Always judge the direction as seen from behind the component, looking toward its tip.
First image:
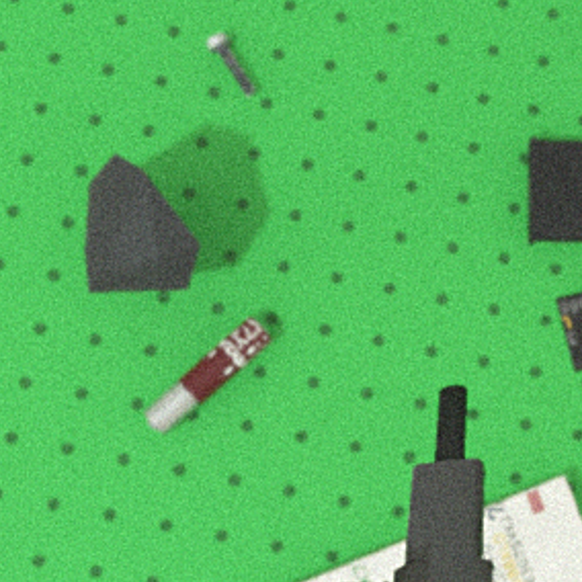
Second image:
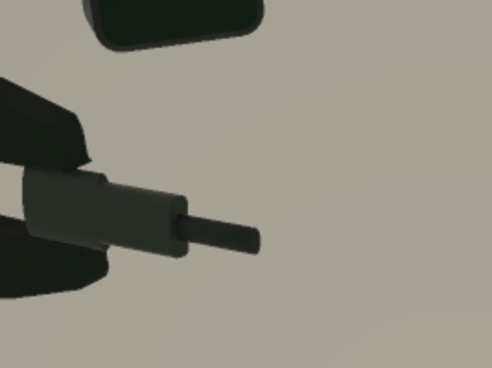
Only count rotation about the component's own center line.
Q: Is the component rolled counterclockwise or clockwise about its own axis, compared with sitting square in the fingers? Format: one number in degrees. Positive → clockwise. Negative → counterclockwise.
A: -10
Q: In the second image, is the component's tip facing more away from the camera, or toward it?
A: Toward
